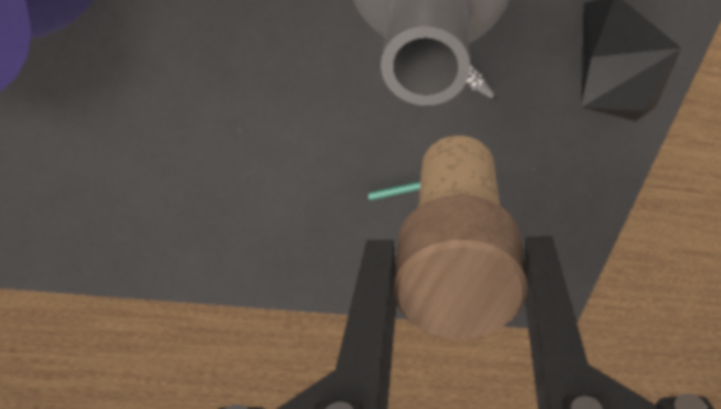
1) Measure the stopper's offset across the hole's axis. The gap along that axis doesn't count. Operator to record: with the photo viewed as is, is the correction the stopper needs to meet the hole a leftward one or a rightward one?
Leftward
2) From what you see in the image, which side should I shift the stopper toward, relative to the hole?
The left
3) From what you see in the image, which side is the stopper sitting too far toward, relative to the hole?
The right
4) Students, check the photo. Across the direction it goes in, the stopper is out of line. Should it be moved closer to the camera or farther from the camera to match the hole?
Closer
